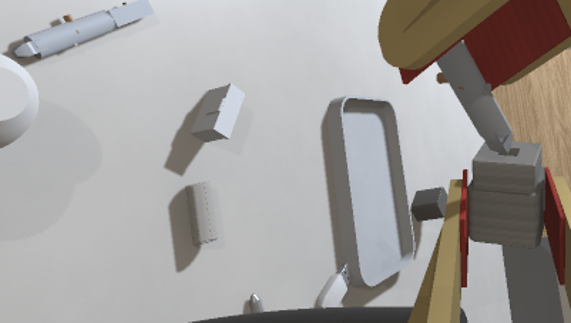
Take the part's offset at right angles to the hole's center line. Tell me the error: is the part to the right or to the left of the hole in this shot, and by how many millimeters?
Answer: To the left, 1 millimeter
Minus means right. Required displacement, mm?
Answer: -1 mm
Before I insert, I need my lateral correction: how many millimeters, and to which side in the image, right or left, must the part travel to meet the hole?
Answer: 1 mm, right
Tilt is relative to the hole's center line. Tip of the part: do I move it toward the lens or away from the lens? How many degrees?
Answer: Toward the lens, 20°
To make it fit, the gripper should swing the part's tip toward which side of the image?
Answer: Left
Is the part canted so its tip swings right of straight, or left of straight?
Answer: Right
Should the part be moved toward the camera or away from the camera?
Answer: away from the camera
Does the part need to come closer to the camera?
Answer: No.
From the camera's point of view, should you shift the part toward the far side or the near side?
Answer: The far side
